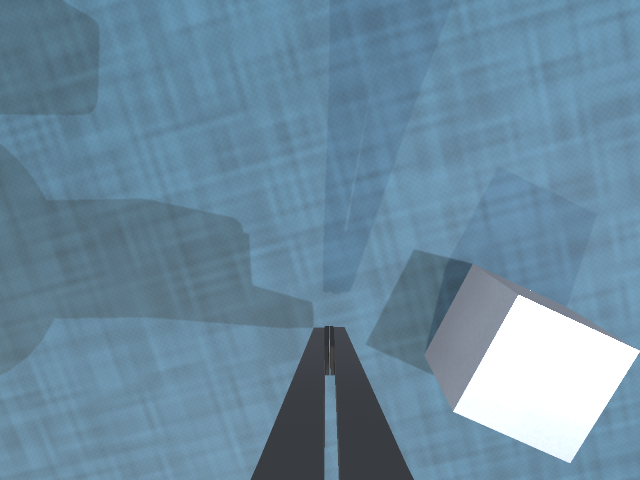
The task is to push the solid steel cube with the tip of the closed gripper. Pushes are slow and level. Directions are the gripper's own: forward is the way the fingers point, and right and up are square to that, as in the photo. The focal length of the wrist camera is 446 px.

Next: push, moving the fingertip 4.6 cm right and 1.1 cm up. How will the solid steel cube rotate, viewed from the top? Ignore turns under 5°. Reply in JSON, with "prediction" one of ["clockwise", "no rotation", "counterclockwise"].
{"prediction": "clockwise"}
